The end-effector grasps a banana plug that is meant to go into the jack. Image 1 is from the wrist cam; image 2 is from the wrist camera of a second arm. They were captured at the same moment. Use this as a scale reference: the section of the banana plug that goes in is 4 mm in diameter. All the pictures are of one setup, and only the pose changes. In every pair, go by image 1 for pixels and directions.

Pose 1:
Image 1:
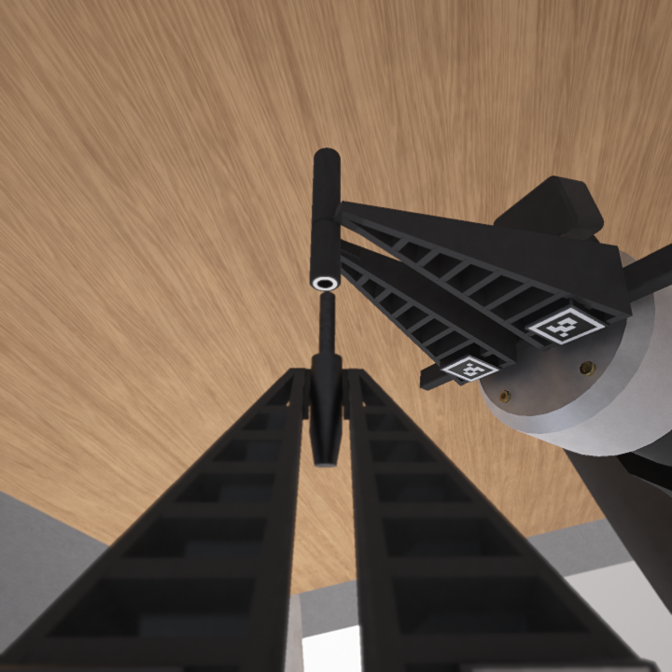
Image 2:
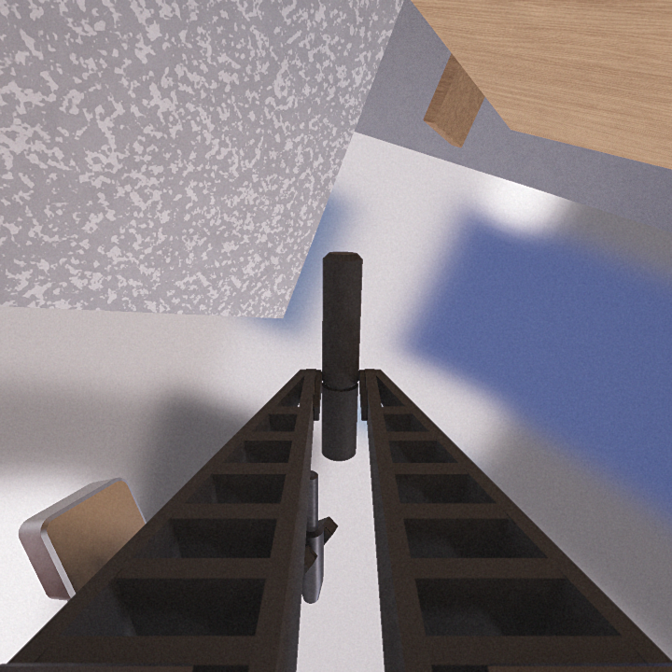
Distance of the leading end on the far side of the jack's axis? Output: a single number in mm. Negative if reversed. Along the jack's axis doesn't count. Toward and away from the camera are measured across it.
-7.8
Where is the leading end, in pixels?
[327, 294]
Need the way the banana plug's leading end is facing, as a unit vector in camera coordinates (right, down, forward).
[0.00, -0.90, 0.43]

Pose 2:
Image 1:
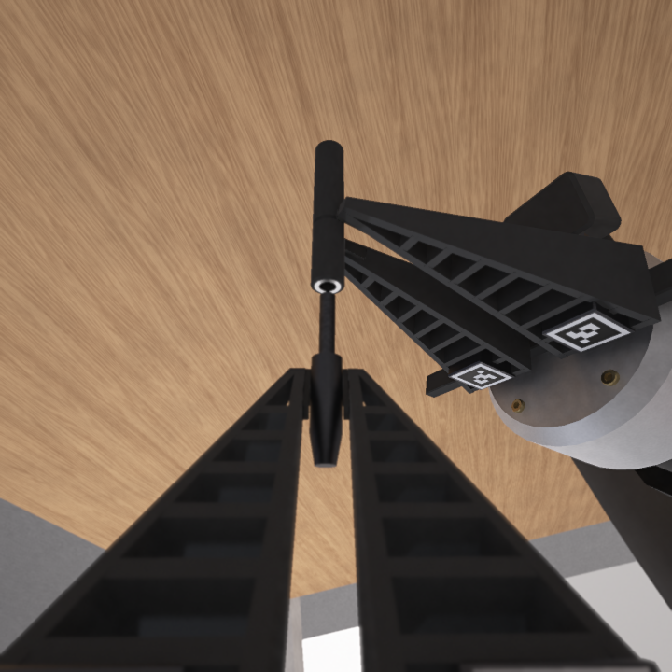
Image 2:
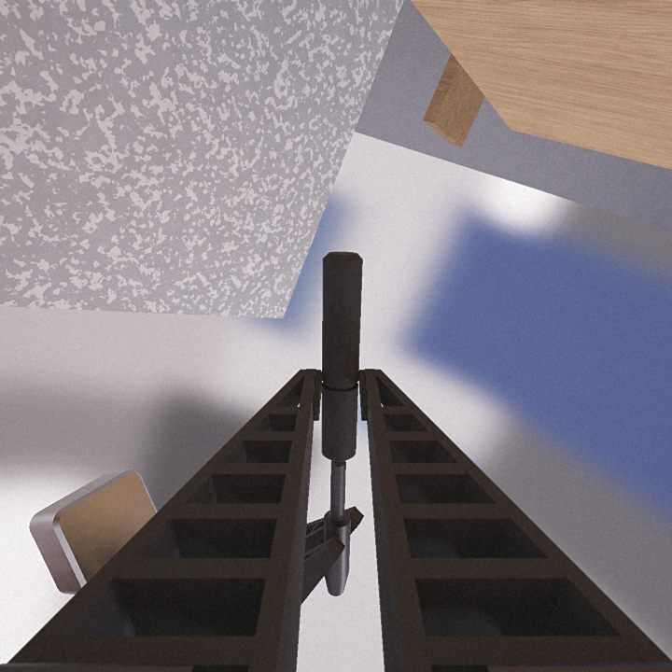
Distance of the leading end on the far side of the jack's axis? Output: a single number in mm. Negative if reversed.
0.0
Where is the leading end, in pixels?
[327, 294]
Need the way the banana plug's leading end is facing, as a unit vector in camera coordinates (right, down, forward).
[0.00, -0.90, 0.44]
